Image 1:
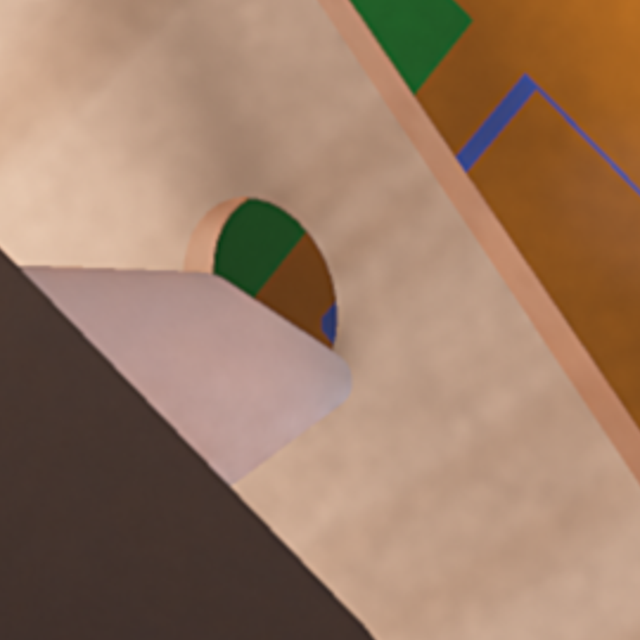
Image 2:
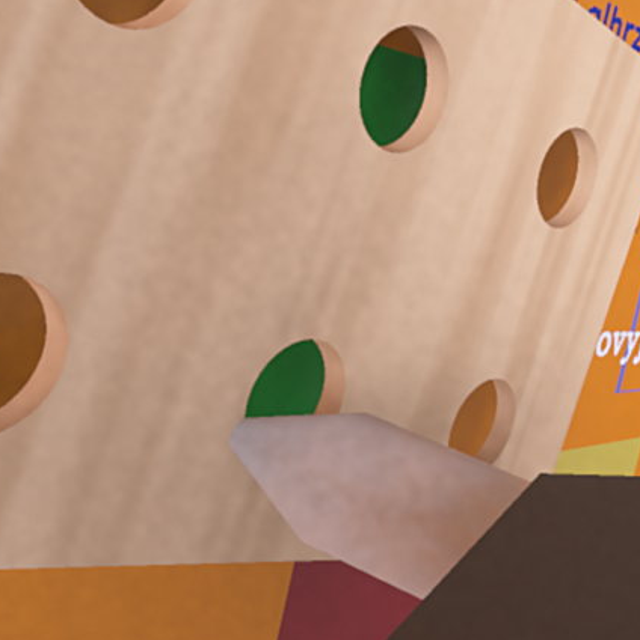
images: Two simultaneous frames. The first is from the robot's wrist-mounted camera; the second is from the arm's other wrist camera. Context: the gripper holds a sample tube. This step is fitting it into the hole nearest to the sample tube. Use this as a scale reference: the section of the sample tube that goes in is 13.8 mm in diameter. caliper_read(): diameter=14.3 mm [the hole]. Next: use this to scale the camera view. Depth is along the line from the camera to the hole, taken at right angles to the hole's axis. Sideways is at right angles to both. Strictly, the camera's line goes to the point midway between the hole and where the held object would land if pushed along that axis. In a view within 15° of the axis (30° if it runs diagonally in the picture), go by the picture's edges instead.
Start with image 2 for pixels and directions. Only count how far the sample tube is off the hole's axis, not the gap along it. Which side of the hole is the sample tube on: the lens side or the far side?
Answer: the lens side
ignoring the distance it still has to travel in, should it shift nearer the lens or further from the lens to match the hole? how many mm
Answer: further from the lens, 7.2 mm
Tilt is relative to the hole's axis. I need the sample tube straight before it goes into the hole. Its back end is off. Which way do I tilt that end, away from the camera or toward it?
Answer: Toward the camera.
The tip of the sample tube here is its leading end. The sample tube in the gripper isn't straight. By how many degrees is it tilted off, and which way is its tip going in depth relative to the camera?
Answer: 10°, tip toward the camera
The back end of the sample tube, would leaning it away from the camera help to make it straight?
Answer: No
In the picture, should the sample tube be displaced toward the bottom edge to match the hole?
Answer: No
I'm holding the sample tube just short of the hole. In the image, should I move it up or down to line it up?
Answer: up
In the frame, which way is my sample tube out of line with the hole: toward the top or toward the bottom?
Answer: bottom
